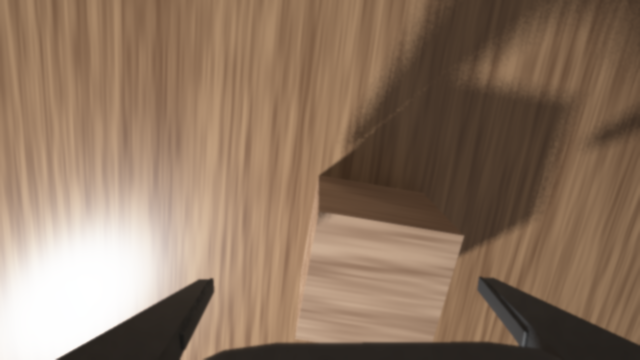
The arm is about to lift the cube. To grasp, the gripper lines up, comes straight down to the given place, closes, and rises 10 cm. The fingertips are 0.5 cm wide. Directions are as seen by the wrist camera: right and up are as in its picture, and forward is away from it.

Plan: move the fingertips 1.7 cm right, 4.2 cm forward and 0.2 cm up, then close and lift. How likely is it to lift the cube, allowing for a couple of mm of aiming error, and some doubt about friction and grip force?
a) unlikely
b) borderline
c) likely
c
